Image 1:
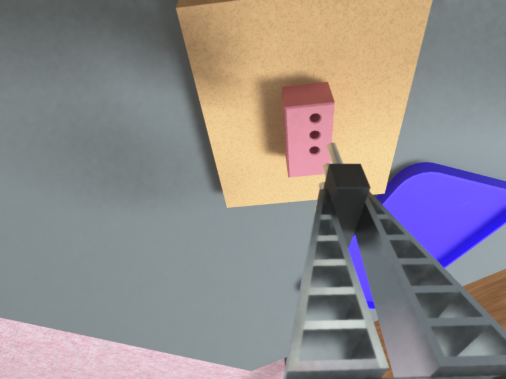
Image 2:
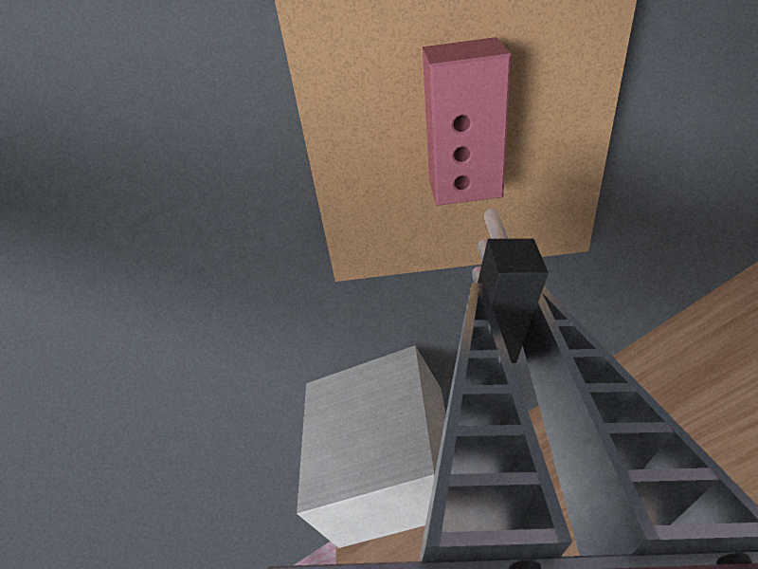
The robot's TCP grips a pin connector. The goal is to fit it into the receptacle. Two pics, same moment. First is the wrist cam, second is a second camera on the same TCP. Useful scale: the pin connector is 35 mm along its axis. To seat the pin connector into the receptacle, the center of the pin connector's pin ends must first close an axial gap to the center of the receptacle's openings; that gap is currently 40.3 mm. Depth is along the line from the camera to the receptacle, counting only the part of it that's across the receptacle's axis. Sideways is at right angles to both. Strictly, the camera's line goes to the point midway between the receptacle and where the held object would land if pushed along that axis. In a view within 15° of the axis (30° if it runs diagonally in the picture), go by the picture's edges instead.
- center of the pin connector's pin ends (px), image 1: [327, 166]
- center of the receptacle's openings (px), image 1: [314, 135]
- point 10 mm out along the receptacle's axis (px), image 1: [317, 146]
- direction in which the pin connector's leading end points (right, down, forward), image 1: [-0.04, -0.68, 0.73]
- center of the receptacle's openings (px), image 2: [462, 155]
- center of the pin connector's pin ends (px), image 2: [484, 244]
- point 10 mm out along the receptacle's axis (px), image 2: [467, 167]
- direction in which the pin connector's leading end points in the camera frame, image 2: [-0.04, -0.68, 0.73]
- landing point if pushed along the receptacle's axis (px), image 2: [462, 185]
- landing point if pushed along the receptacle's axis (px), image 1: [315, 117]
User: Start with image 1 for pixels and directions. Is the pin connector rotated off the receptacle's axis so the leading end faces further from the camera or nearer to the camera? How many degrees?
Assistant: 3 degrees further
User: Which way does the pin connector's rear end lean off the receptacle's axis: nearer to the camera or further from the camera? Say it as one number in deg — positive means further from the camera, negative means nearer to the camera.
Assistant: -3
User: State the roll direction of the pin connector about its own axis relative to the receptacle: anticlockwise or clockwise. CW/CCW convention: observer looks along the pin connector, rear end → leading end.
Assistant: clockwise
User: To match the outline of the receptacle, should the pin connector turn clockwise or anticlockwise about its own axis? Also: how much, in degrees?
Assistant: 8 degrees anticlockwise
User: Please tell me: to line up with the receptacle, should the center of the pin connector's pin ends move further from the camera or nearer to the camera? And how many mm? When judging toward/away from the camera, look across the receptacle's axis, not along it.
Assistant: 13 mm further
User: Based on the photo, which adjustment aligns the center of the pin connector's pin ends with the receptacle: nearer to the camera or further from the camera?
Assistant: further
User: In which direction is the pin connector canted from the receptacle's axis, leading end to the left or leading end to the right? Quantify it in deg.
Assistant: 2 degrees left
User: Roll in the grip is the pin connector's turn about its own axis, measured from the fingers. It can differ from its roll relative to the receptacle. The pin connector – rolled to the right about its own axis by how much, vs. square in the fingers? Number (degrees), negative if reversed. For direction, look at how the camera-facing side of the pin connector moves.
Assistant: 0
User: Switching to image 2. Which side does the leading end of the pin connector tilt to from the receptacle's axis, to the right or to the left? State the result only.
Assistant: right
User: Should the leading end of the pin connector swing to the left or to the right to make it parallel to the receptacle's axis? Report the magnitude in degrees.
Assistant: 2 degrees left
